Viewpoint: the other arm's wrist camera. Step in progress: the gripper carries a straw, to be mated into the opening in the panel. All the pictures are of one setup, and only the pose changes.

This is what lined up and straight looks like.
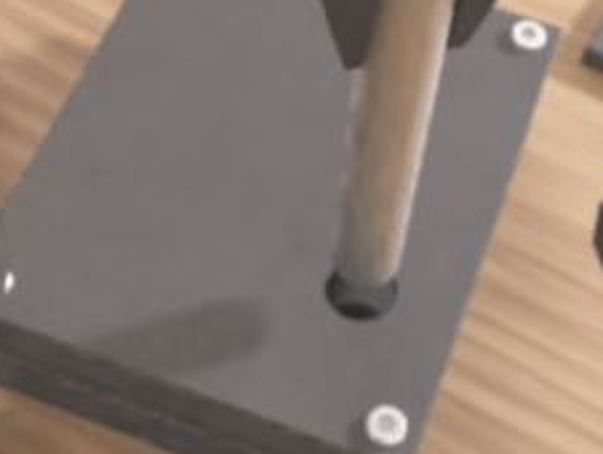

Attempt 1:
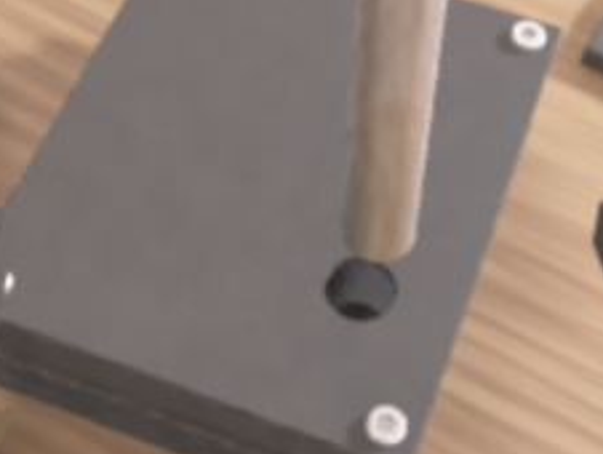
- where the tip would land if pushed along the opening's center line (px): (364, 309)
